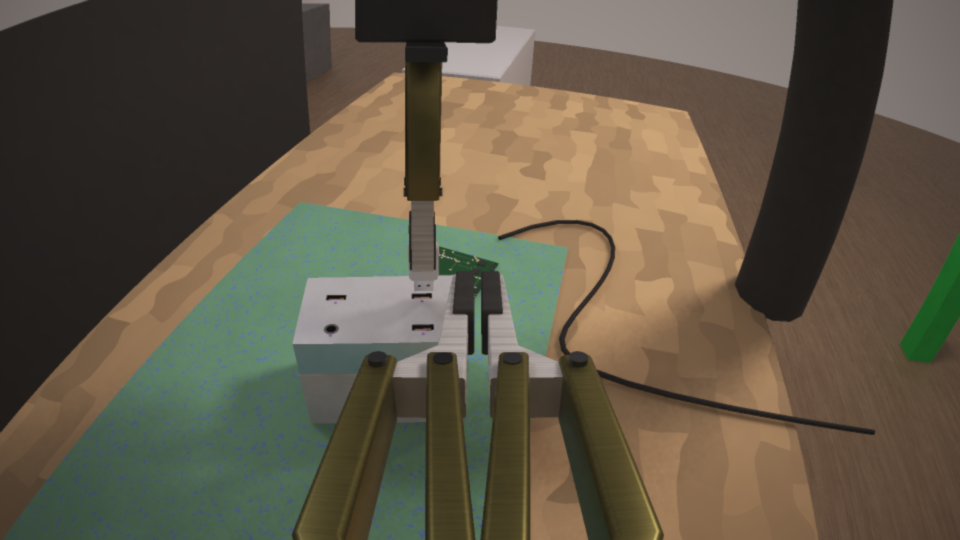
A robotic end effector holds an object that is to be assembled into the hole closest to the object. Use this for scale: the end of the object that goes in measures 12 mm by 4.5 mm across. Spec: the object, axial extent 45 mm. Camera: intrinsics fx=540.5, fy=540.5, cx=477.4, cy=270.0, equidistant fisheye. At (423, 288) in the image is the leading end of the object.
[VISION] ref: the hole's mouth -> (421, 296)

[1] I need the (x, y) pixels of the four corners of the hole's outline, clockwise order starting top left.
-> (411, 293), (431, 293), (432, 298), (411, 298)

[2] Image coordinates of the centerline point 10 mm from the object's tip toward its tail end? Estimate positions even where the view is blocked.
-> (423, 278)

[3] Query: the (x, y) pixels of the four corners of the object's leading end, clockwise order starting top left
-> (414, 285), (433, 285), (433, 291), (414, 291)

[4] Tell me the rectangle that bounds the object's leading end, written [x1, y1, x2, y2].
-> [414, 285, 433, 291]

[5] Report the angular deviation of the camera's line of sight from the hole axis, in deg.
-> 51

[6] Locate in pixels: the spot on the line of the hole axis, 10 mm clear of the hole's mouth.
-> (421, 283)

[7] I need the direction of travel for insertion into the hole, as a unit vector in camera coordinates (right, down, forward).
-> [-0.05, 0.81, 0.58]

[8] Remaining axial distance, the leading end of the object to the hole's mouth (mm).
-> 7.3 mm

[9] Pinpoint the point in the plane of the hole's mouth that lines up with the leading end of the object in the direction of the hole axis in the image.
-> (423, 297)

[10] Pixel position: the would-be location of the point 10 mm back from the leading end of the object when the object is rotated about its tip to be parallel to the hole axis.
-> (423, 275)

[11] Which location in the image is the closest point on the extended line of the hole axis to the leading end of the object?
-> (421, 286)

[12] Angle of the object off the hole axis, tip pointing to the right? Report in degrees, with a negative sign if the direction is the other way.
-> 0

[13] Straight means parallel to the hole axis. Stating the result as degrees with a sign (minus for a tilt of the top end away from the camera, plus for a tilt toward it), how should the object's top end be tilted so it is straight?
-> -16°

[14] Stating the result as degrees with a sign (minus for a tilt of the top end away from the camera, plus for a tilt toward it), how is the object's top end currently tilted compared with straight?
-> +16°

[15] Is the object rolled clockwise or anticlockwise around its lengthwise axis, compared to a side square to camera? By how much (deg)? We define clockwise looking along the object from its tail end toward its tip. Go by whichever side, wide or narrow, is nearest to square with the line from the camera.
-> 1 degree anticlockwise

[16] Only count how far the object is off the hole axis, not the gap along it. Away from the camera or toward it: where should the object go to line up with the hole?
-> Away from it

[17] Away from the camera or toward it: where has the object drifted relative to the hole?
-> Toward it

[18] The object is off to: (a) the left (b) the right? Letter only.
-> b

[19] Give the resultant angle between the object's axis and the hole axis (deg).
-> 16
